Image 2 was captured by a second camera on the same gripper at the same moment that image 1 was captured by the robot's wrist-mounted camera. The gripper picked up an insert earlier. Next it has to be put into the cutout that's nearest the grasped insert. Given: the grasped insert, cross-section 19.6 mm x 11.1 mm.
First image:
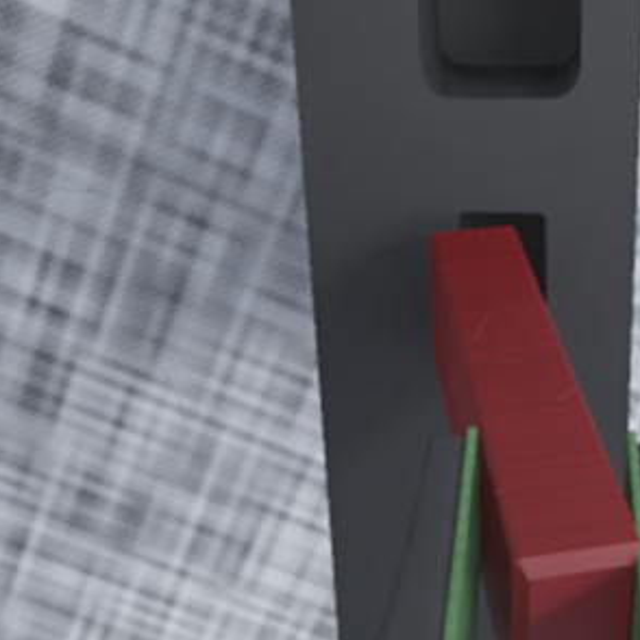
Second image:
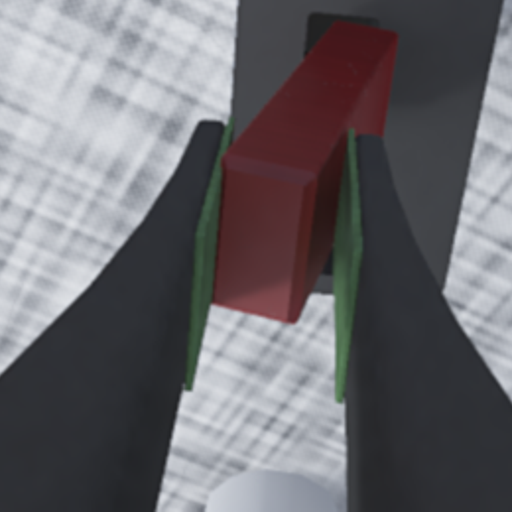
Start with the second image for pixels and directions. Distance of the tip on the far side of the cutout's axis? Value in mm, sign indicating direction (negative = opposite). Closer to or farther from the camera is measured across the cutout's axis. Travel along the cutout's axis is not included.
1

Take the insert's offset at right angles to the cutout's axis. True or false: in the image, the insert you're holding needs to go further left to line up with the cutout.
True

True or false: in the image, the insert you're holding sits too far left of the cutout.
False

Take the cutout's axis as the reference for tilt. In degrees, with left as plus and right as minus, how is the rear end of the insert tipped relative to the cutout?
+12.0°

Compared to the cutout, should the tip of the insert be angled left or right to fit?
Left.

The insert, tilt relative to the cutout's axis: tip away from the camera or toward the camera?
Away

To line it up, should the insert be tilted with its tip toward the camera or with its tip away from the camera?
Tilt it 10.5° with its tip toward the camera.
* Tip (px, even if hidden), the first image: [472, 289]
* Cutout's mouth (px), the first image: [502, 283]
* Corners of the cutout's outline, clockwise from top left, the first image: [457, 213], [545, 214], [544, 351], [460, 350]
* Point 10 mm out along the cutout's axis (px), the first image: [498, 313]
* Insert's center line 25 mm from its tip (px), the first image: [506, 403]
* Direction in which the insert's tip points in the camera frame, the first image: [-0.20, -0.47, 0.86]
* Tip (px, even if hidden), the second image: [360, 78]
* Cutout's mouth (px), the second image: [337, 68]
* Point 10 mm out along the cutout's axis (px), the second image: [337, 98]
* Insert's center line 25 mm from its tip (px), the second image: [326, 133]
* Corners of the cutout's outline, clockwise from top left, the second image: [309, 12], [378, 19], [364, 120], [299, 114]
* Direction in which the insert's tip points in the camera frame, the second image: [0.21, -0.27, 0.94]
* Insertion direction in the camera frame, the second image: [0.00, -0.45, 0.89]
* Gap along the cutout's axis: 3 mm
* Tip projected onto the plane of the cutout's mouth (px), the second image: [360, 71]
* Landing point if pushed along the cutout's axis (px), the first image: [473, 282]

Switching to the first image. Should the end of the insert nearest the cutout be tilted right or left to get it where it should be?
right

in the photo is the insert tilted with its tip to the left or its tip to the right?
left
